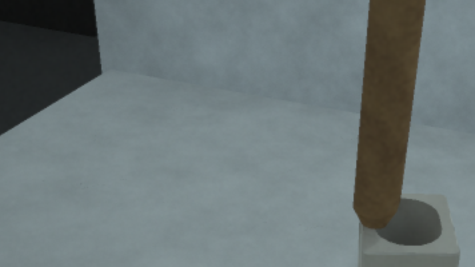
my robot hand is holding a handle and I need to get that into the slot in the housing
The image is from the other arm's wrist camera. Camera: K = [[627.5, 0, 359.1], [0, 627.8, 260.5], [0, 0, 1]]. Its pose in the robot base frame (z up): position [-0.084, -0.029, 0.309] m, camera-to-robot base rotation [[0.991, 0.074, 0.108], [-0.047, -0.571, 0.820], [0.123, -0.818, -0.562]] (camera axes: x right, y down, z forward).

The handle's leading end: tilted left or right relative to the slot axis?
left
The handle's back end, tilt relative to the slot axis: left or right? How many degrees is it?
2 deg right
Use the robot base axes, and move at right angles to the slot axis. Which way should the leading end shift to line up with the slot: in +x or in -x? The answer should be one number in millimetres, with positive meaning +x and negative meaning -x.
6.7
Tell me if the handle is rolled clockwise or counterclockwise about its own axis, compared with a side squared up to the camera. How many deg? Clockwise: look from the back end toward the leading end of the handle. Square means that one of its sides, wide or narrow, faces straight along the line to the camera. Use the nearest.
8 deg clockwise
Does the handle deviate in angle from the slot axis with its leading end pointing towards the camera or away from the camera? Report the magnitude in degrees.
2 deg towards
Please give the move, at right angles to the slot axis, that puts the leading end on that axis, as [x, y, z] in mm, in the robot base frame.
[6.7, 0.1, 0.6]
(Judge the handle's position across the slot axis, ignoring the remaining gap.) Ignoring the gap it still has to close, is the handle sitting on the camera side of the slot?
Yes
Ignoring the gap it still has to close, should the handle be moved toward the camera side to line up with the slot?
No
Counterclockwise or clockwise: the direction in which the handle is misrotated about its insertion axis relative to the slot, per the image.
clockwise
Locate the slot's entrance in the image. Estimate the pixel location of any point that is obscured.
(407, 220)
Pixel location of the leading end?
(375, 219)
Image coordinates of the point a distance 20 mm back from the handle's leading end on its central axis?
(384, 128)
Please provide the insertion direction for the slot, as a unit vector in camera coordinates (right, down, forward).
[-0.03, 0.82, 0.58]
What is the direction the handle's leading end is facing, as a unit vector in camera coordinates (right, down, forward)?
[-0.08, 0.84, 0.54]
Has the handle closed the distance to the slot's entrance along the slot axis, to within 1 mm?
yes
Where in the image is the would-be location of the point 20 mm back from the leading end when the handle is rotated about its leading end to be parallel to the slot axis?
(380, 129)
